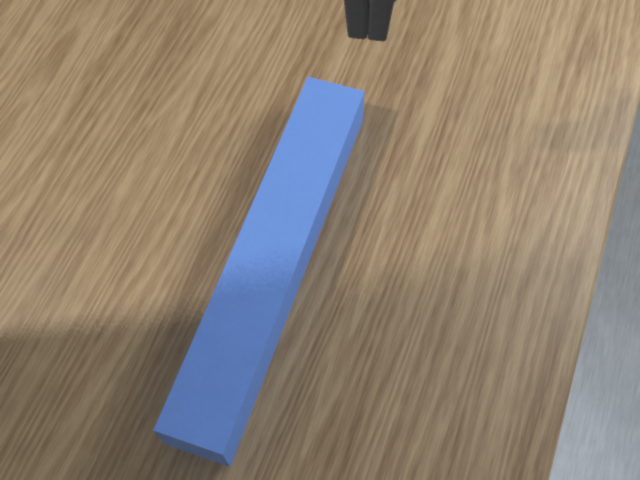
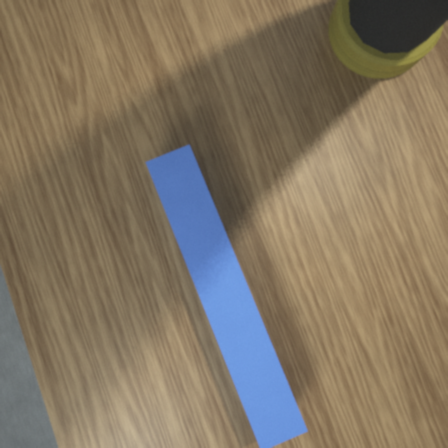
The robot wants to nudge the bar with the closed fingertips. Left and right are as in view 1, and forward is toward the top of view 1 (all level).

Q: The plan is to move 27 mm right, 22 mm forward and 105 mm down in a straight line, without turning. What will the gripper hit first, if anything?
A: Nothing
